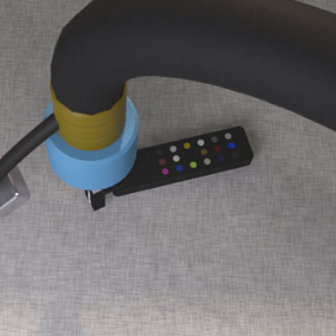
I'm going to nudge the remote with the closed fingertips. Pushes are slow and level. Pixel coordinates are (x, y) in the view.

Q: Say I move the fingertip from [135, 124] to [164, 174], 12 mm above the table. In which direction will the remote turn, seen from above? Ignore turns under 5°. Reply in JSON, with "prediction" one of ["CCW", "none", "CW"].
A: {"prediction": "CCW"}

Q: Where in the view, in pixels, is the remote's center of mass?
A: [179, 161]

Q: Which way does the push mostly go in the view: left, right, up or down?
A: down
